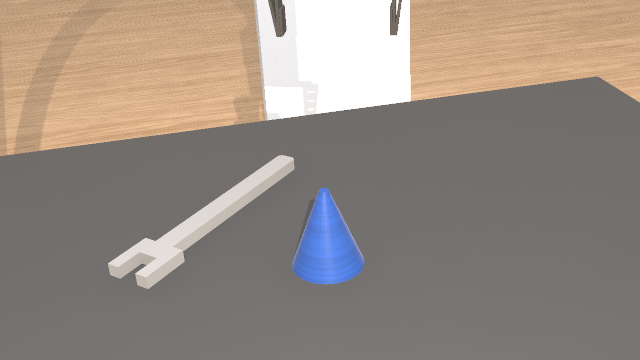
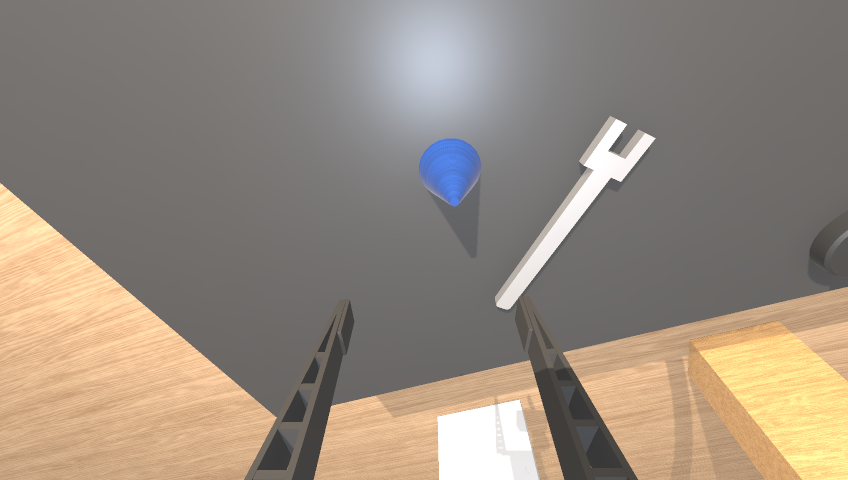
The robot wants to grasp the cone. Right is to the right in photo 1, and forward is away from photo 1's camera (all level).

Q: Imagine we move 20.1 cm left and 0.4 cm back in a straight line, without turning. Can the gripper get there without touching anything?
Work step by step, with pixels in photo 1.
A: Path of the gripper's tip: (337, 33) to (49, 50)
Height above the table: 20.2 cm to 20.2 cm
Nothing is in the way.
Answer: Yes.
